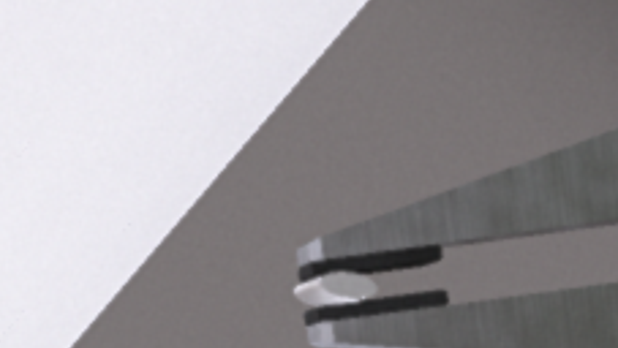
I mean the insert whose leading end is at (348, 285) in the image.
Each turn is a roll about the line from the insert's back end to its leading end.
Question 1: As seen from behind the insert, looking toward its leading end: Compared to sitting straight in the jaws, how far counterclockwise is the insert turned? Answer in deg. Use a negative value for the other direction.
16
